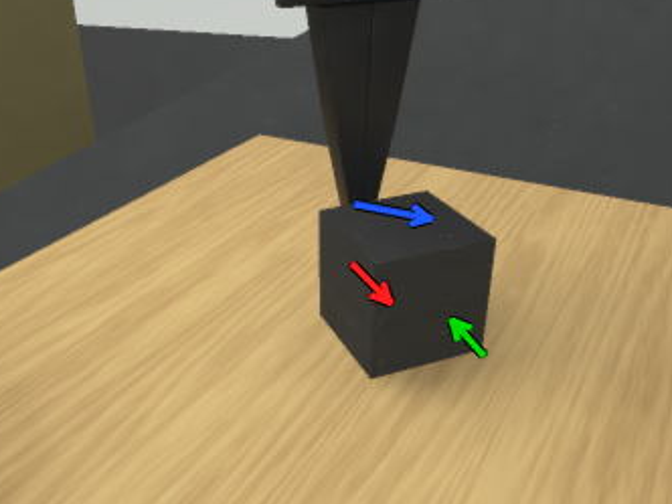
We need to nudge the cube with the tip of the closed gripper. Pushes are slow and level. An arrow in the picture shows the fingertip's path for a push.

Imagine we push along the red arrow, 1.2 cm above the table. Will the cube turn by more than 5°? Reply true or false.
false
